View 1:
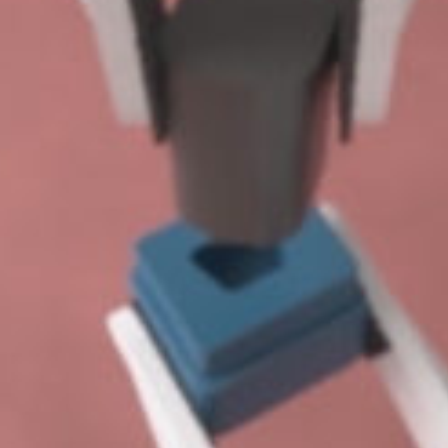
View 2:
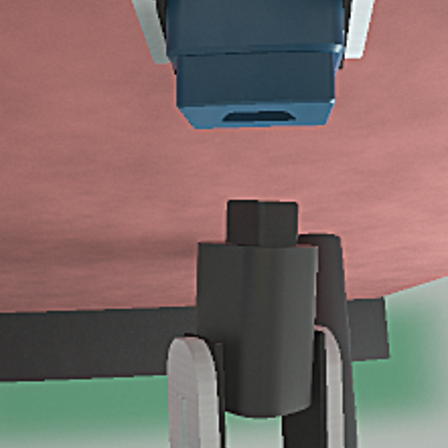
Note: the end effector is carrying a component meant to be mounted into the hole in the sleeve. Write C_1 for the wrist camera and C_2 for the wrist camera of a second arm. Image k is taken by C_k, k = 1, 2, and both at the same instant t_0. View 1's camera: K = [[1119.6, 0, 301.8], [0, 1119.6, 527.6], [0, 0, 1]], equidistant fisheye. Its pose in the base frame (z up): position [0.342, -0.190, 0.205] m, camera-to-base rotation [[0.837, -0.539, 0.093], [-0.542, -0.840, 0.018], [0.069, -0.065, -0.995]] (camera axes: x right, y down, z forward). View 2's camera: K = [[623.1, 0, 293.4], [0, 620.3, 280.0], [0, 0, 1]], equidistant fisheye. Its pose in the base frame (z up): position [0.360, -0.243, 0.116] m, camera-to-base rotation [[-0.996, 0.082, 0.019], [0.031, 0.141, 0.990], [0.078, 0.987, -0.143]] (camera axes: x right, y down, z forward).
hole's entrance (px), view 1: (244, 254)
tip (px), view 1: (251, 211)
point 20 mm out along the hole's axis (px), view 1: (235, 158)
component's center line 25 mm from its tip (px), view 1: (252, 50)
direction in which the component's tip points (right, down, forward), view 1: [-0.04, 0.33, 0.94]
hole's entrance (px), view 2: (258, 116)
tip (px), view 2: (258, 201)
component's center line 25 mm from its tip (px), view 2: (253, 371)
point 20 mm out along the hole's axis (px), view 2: (261, 250)
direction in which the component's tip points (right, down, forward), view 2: [0.04, -0.99, -0.10]
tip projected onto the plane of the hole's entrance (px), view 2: (256, 113)
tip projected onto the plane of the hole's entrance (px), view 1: (255, 269)

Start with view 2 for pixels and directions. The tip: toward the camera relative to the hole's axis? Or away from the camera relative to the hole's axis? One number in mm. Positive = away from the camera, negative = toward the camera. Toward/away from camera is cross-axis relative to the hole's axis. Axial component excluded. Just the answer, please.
-2.4

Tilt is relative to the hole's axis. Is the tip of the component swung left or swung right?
It's swung right.

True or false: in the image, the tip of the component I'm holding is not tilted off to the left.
True

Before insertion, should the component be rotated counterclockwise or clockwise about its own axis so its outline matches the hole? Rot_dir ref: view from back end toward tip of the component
clockwise

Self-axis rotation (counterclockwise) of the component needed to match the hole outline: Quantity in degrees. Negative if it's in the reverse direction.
-43

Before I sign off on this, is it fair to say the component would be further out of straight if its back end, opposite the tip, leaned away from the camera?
Yes

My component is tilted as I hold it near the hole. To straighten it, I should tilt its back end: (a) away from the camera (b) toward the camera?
b

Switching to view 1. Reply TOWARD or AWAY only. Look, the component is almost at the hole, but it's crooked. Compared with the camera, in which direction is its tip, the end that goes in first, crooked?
TOWARD

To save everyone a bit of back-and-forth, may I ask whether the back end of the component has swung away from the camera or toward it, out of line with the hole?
Away
